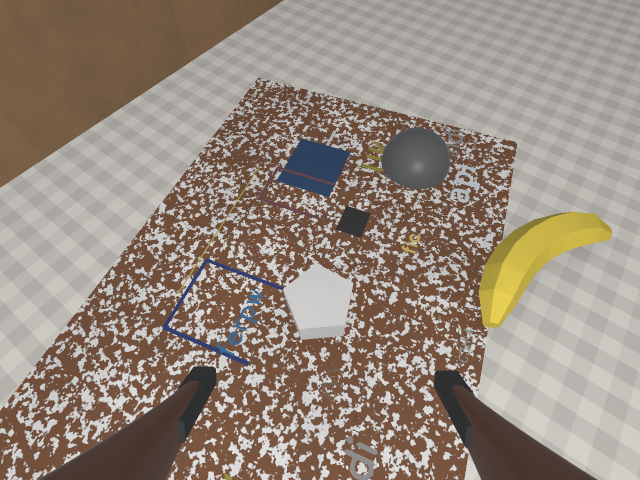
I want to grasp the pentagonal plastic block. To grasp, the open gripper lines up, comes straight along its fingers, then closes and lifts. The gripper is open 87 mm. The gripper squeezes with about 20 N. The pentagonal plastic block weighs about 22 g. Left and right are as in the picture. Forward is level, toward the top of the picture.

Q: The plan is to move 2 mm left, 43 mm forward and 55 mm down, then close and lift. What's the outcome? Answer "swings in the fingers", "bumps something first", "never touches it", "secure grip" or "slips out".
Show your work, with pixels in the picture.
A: Open fingertips: (248, 315) and (393, 317)
Their height above the table: 6 mm
Way in: clear.
The fingers overlap it by 21 mm from their tips.
Width at the pads: 33 mm
Once gripped, the pads press on it about 20° from head-on.
Weight: about 22 g
Center of mass: (319, 303)
The pads can hold that.
Answer: secure grip
